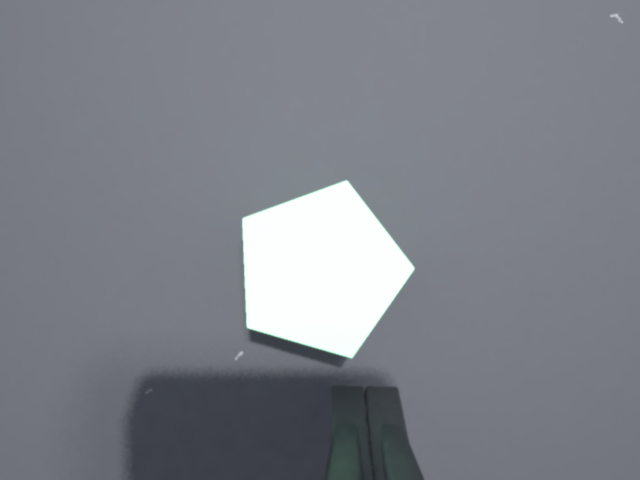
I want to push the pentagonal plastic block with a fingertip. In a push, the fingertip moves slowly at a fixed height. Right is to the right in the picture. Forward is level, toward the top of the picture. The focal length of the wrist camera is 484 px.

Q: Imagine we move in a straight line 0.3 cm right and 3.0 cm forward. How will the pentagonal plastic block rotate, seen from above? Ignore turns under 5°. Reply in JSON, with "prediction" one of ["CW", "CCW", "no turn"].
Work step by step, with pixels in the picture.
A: The push goes from [364, 396] to [377, 285].
In the picture, it goes mostly up.
The center of mass is at [321, 266].
The push's line passes right of the center of mass.
Pushing up, right of the center of mass, turns it counterclockwise.
Answer: {"prediction": "CCW"}

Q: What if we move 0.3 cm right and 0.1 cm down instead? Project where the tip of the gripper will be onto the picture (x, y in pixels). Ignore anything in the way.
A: [374, 394]

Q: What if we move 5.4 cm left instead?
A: [164, 394]

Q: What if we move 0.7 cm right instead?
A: [389, 396]
